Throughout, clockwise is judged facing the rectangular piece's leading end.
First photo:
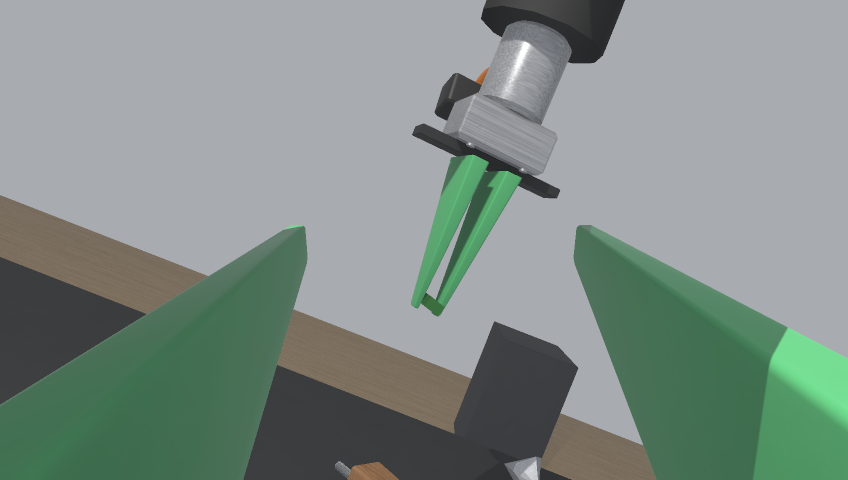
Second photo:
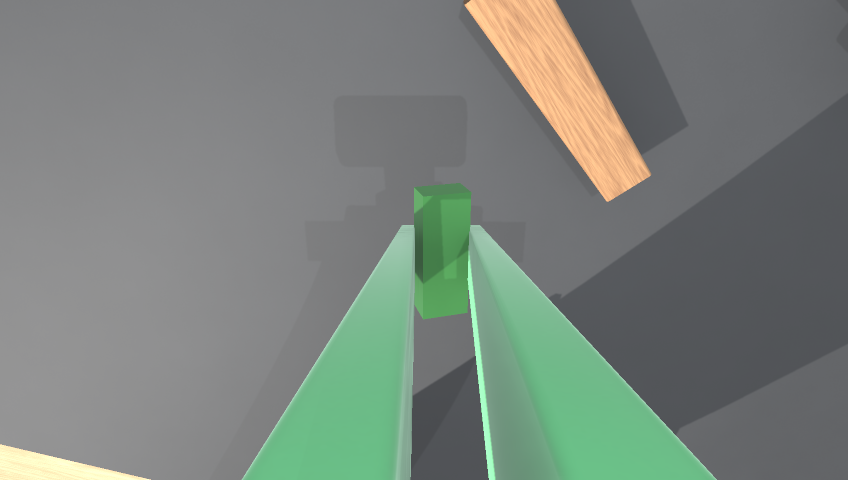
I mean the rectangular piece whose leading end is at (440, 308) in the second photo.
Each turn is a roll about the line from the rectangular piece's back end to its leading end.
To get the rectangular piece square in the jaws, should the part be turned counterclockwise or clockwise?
Counterclockwise

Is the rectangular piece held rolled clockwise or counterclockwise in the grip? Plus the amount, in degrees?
Clockwise, 17°

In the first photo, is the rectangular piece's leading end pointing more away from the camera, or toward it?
Toward
